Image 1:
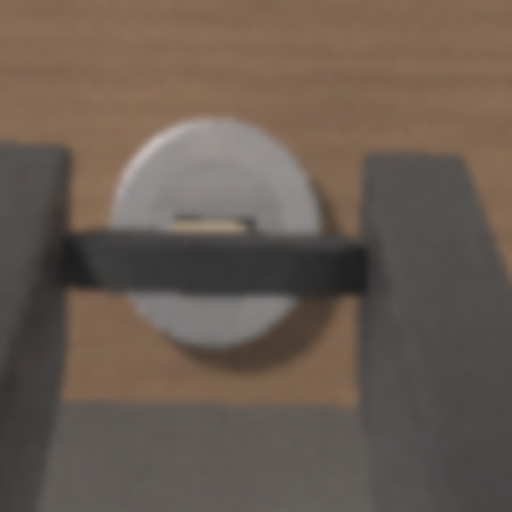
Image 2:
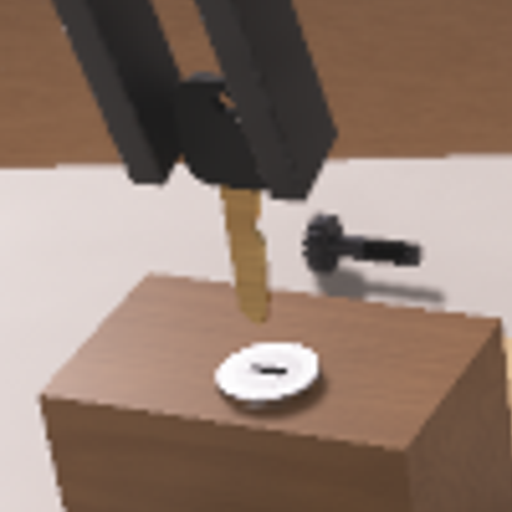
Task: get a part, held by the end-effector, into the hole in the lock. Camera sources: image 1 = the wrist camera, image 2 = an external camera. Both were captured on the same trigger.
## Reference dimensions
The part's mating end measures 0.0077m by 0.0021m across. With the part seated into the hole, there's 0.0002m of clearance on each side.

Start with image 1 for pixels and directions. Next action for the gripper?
It's lined up and straight, so slide it straight in.
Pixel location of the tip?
(215, 234)
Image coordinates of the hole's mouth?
(215, 230)
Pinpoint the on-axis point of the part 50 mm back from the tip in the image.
(214, 270)
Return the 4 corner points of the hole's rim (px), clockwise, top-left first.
(175, 215), (256, 217), (255, 245), (174, 243)
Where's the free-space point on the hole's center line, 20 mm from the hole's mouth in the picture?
(214, 240)
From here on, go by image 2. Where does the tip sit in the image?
(261, 321)
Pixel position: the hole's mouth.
(268, 370)
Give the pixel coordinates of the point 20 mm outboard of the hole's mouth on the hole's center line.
(254, 279)
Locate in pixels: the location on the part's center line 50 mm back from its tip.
(222, 80)
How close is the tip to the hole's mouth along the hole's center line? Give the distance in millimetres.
10.8 mm
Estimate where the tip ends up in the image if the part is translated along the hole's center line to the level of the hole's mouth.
(268, 369)
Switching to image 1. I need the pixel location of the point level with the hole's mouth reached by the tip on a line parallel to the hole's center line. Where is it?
(215, 228)
